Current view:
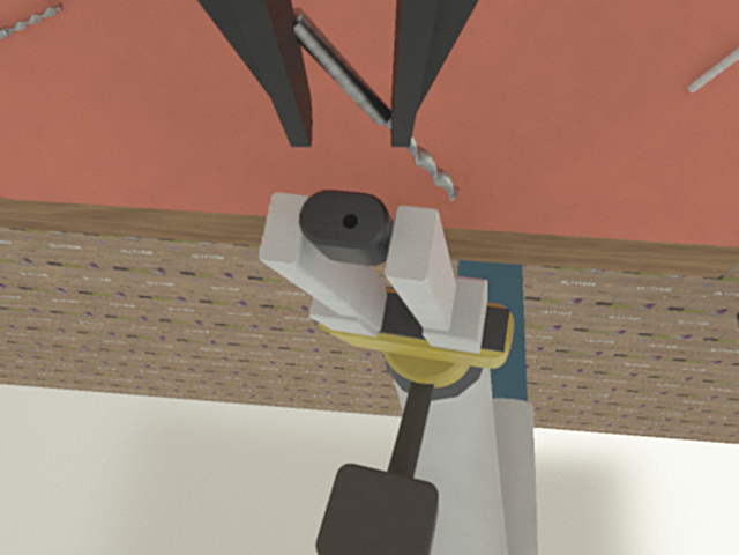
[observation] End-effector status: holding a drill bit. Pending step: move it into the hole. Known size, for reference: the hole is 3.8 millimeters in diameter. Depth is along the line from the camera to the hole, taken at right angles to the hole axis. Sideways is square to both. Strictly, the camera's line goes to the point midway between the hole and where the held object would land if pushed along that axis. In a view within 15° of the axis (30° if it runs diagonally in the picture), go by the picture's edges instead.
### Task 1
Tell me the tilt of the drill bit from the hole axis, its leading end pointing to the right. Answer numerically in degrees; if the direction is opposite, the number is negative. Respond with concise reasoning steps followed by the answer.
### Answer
Leading end at (454, 194)
50 mm back along its center line: (316, 44)
If it were straight, that would be at (432, 48)
The difference has a component of 102.4 px to the left
At about 7.58 px/mm, that's 102.4 / 7.58 = 13.5 mm
Its back end leans asin(13.5 / 50) = 16° that way, so its leading end points to the right
=> +16
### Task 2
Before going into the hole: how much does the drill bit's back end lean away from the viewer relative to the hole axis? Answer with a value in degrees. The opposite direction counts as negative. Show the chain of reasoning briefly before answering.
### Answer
If it were straight, the drill bit would be seen about 22° from end-on
It's seen about 35° from end-on
Its back end leans 35 - 22 = 13° away from the viewer, so its leading end points toward the viewer
=> +13
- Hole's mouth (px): (350, 221)
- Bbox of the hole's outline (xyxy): [342, 213, 358, 228]
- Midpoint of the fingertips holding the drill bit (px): (351, 129)
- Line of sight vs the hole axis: 23°
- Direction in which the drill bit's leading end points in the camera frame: [0.51, 0.29, 0.81]
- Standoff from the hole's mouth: 10.2 mm
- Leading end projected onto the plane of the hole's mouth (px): (457, 210)
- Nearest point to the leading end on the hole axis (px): (339, 206)
